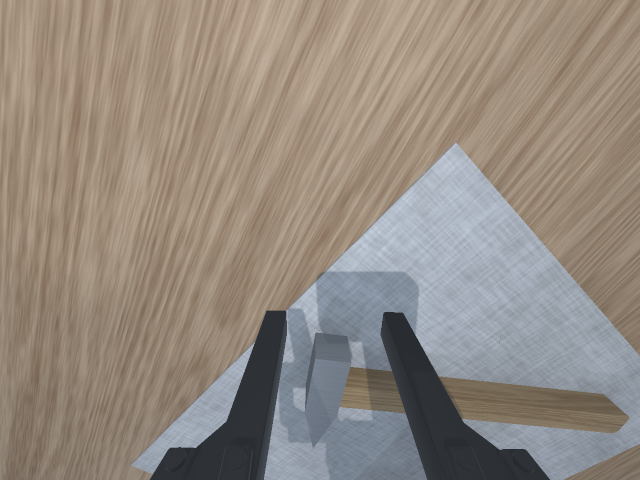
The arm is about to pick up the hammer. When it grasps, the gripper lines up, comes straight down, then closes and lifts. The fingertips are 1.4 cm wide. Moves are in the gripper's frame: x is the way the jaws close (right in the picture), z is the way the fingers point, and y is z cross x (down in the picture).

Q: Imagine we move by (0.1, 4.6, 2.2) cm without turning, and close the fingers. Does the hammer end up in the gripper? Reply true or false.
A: true
